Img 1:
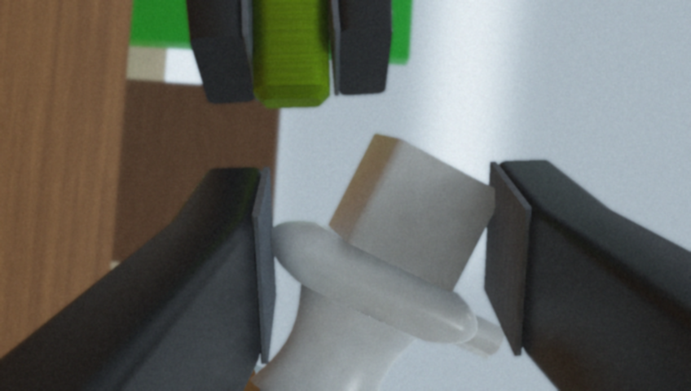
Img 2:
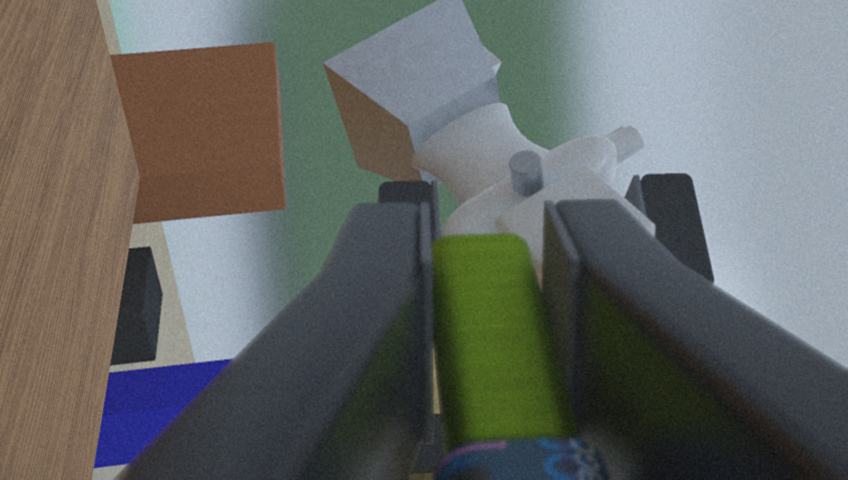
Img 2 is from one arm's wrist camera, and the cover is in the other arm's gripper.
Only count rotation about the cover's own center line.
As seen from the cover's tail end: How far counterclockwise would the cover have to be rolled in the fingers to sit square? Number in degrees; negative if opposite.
+12
